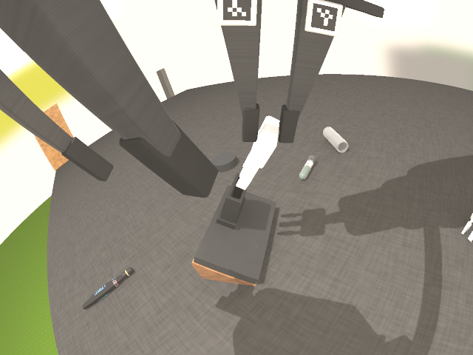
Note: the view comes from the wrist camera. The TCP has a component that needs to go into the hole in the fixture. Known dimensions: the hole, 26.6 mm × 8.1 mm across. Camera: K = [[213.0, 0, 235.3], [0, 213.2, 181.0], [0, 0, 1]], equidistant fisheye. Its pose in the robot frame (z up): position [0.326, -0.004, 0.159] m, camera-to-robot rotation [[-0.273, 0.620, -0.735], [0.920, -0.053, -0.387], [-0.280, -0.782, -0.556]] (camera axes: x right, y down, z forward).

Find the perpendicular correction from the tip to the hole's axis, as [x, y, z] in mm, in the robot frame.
[-5.5, -1.2, 0.7]
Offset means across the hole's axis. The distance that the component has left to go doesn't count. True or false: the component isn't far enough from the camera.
True
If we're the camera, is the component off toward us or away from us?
toward us
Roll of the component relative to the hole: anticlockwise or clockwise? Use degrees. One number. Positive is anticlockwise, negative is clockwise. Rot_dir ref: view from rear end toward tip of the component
+2.9
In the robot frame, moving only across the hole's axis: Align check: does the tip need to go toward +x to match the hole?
No
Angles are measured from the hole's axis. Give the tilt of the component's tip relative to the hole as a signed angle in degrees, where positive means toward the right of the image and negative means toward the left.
-7.8°
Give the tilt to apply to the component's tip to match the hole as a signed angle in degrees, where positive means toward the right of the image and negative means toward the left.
+7.8°
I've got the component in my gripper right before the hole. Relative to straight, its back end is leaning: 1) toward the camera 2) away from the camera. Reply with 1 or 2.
1
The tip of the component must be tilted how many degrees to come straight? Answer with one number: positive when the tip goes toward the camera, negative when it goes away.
+5.6°
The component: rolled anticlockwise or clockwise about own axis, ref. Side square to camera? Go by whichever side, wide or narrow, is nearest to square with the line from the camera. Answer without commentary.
Anticlockwise
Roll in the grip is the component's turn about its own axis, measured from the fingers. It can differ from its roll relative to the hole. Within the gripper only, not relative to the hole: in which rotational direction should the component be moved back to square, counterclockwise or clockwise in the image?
Counterclockwise
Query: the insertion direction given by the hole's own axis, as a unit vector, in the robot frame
[0.00, -0.50, -0.87]
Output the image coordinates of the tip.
(244, 176)
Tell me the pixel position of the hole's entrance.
(239, 186)
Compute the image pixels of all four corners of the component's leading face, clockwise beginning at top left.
(243, 164), (252, 168), (245, 190), (235, 186)
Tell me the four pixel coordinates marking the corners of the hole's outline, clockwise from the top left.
(239, 175), (247, 178), (239, 199), (229, 195)
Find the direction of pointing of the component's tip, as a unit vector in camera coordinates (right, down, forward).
[-0.32, 0.59, 0.74]
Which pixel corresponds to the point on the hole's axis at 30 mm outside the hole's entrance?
(248, 157)
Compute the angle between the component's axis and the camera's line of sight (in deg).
44.4°
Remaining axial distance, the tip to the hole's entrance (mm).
16.4 mm
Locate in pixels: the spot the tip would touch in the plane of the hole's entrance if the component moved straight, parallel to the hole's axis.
(239, 191)
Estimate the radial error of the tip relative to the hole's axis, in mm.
5.7 mm
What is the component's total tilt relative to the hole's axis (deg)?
9.6°
